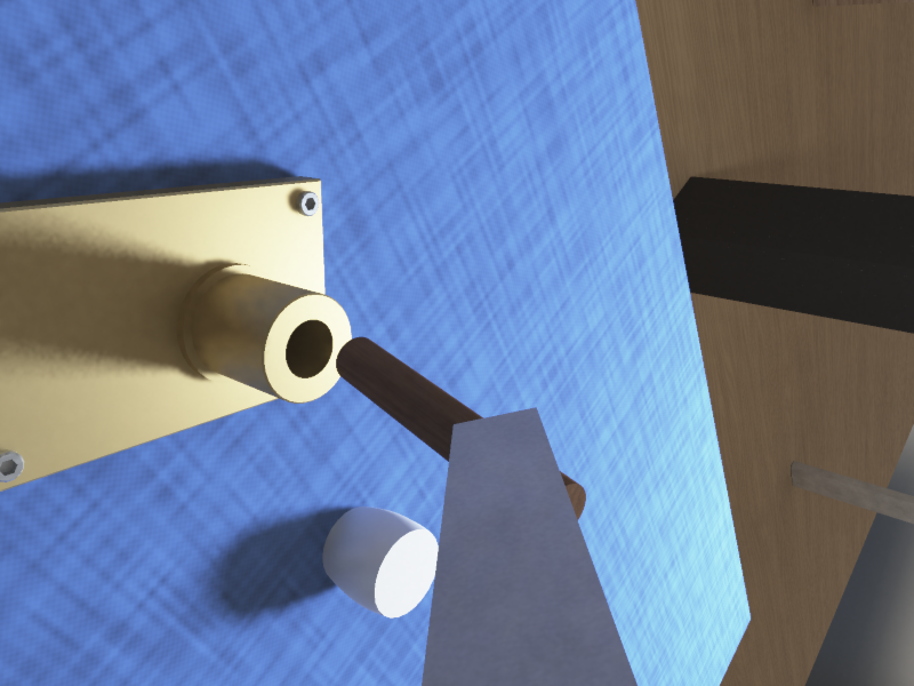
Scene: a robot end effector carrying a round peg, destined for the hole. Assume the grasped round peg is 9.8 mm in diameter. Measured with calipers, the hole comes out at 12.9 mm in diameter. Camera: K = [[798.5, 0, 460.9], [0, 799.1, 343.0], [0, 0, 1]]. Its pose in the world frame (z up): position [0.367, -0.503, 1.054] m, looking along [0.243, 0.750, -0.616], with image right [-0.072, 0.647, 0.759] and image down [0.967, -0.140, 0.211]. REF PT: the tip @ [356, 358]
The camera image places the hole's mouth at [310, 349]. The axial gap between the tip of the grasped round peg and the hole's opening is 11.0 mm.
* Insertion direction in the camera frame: [-0.76, -0.21, 0.62]
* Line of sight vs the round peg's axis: 39.7 degrees
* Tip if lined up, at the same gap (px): [344, 360]
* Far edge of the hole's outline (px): [331, 356]

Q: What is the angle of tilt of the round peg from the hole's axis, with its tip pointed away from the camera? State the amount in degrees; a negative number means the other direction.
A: 6.9
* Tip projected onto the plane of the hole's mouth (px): [321, 347]

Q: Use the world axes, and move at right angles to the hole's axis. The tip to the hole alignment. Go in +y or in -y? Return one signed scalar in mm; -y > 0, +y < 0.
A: 3.2
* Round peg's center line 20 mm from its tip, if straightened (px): [427, 382]
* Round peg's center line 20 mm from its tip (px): [411, 399]
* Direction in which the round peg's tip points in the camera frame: [-0.61, -0.37, 0.70]

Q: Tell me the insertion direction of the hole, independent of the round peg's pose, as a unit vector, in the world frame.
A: [0.00, 0.00, -1.00]

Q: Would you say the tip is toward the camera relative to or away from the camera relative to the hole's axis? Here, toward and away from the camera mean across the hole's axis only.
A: Away

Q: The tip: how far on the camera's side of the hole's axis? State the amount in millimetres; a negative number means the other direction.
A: -3.0

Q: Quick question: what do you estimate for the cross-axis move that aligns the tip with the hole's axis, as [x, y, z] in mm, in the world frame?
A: [-0.1, -3.2, 0.0]

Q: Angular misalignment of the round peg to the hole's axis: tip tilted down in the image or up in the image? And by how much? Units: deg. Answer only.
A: Up, 11.7 degrees

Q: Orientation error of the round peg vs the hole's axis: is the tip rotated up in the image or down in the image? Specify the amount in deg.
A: Up, 11.7 degrees

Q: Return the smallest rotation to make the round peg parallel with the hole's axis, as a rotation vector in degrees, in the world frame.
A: [-11, -8, 0]
